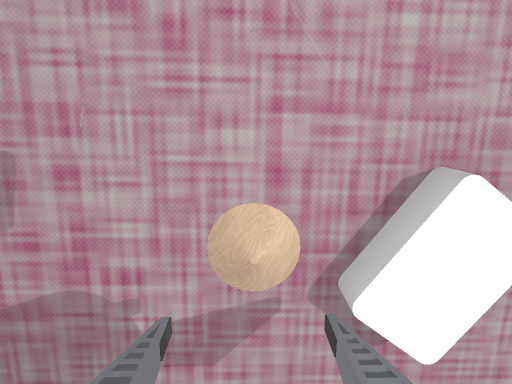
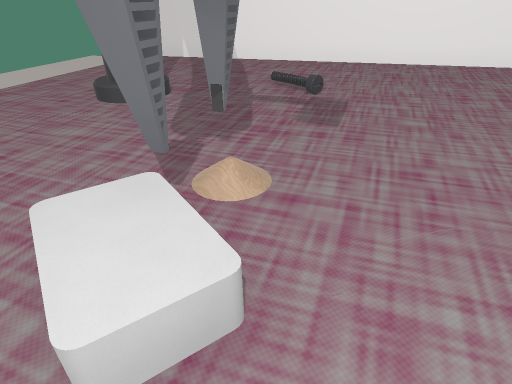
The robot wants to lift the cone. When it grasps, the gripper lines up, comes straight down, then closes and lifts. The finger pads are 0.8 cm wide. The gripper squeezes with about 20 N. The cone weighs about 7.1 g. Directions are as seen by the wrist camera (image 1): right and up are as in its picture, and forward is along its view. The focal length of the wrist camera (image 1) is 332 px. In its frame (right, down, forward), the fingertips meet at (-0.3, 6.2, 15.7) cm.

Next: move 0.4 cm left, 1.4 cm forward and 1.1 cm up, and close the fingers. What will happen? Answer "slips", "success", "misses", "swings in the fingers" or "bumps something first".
misses

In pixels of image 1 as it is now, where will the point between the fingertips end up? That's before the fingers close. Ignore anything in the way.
(241, 292)

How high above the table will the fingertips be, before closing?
1.6 cm
